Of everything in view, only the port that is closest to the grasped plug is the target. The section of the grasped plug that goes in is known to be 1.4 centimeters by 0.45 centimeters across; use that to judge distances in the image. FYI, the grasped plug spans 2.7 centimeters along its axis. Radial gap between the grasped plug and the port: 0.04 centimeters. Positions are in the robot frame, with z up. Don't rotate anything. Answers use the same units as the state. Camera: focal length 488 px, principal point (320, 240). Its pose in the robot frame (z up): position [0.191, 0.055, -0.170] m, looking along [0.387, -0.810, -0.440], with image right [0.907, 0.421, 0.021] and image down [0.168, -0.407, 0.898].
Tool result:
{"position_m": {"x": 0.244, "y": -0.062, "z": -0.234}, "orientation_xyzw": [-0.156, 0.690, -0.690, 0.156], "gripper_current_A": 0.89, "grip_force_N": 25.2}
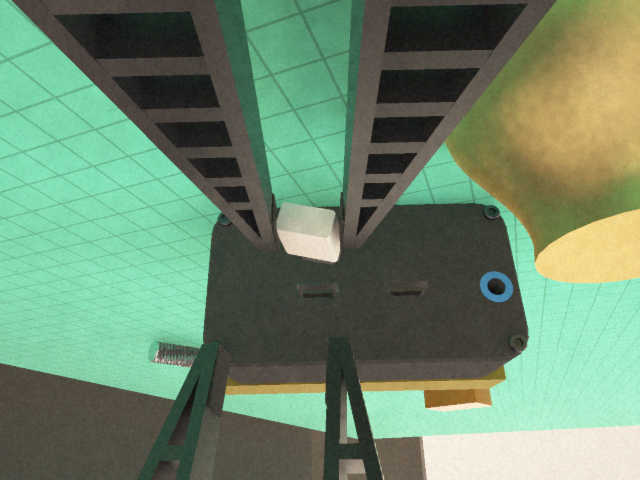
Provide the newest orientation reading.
[-0.156, 0.690, -0.690, 0.156]

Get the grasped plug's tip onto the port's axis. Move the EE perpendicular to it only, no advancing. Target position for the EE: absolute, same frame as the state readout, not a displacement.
{"x": 0.243, "y": -0.062, "z": -0.230}
